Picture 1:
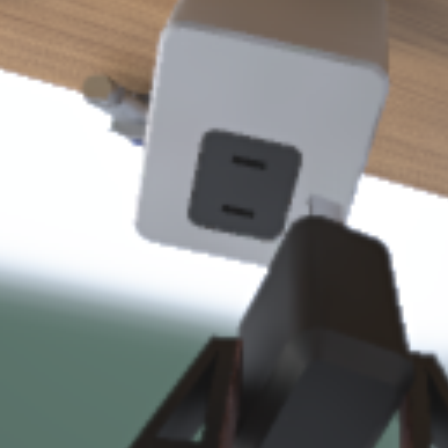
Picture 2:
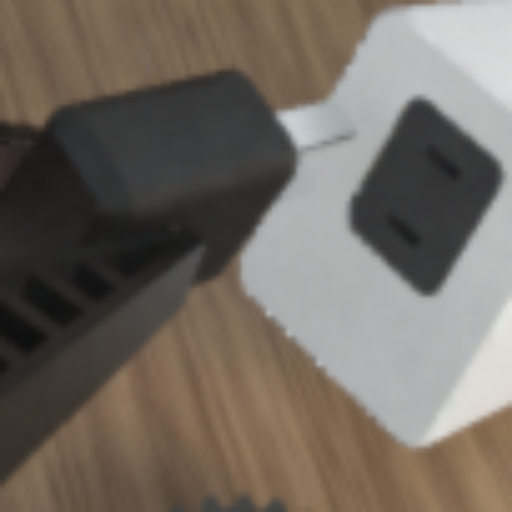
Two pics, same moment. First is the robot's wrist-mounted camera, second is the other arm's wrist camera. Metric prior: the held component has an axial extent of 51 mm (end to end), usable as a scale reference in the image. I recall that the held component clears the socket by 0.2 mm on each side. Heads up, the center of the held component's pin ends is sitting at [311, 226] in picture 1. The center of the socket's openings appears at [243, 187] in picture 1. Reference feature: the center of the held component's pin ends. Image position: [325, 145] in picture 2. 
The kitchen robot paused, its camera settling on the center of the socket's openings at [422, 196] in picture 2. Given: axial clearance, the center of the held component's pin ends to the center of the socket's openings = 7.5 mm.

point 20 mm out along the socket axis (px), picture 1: [228, 256]
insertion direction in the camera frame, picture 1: [0.07, -0.46, 0.88]
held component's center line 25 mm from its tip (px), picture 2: [195, 182]
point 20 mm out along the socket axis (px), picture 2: [340, 219]
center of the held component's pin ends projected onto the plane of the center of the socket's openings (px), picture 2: [356, 139]
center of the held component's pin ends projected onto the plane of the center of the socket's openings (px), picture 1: [313, 202]
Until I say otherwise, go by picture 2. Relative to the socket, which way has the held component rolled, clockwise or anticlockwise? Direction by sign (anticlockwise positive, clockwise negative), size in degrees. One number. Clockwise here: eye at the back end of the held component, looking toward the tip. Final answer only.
-11.5
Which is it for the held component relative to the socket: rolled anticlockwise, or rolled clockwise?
clockwise
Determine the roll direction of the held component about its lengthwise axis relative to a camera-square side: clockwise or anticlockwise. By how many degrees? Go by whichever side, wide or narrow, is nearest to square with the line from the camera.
28.6 degrees anticlockwise
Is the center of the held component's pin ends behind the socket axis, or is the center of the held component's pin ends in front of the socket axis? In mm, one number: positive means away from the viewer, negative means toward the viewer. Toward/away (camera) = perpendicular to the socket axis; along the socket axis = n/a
+9.7
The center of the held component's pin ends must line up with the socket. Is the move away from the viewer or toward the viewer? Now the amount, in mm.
9.7 mm toward
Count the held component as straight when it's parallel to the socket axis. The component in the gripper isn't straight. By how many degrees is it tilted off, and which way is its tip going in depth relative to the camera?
8.0°, tip toward the camera
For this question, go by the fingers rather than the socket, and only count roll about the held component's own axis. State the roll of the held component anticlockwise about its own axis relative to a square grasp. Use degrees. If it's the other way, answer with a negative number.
-21.5
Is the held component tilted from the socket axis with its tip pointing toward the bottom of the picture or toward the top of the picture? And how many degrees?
2.8 degrees up
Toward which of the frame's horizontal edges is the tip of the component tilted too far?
Toward the top edge
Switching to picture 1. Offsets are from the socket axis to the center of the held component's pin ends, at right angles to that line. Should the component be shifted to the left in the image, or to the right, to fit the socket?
It should be shifted to the left.
